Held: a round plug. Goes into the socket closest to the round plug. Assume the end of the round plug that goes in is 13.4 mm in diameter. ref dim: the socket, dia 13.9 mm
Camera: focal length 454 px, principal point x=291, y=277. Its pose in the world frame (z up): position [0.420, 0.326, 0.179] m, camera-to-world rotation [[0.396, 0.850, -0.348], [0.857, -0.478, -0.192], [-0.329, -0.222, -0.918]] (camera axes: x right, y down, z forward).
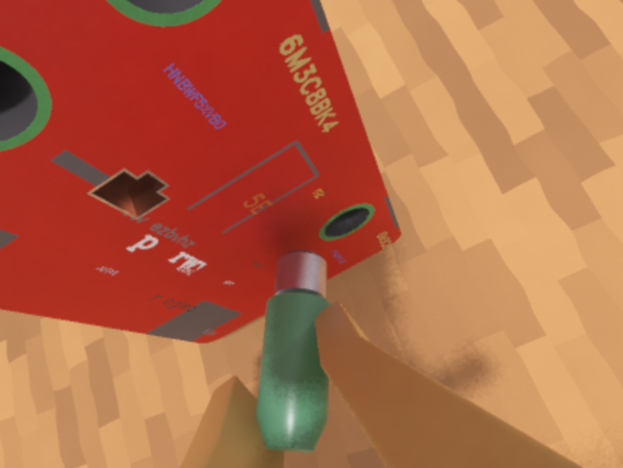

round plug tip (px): x=302, y=257
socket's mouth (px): x=346, y=222
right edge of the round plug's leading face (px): x=319, y=256
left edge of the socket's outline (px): x=324, y=234
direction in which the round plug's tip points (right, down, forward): [0.07, -0.90, 0.42]
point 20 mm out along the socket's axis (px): x=379, y=283
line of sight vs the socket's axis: 66.6°
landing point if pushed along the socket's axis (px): x=295, y=242
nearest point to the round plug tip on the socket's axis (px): x=354, y=236
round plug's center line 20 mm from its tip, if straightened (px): x=333, y=322
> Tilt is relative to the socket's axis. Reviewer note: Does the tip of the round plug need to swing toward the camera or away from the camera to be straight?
The tip needs to swing 10.8° toward the camera.
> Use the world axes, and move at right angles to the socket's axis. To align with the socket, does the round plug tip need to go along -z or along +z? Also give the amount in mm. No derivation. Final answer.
-z, 5.6 mm
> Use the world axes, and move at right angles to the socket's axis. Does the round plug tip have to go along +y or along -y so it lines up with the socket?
+y
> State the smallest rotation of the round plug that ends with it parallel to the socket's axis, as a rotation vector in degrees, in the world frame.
[0, 12, 24]
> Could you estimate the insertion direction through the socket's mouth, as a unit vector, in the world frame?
[-1.00, 0.00, 0.00]
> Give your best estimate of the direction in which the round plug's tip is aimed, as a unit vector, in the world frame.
[-0.89, 0.41, -0.21]
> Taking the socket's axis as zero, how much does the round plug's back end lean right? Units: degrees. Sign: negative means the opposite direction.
-25.3
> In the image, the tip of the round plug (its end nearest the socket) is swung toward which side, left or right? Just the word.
right
